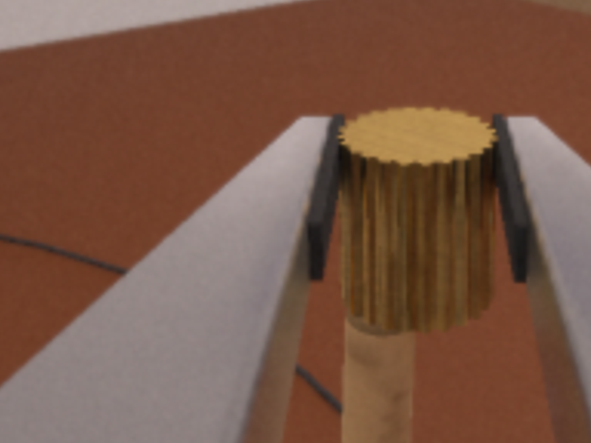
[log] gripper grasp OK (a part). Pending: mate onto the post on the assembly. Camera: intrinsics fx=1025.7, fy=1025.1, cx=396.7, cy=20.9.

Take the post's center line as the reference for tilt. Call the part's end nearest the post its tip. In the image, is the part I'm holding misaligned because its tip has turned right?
Yes
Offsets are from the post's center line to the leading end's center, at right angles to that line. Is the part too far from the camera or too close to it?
Too far from the camera, by 4 mm.
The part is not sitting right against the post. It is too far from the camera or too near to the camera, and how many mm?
Too far from the camera, by 4 mm.
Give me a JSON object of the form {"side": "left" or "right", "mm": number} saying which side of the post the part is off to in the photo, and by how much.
{"side": "right", "mm": 4}
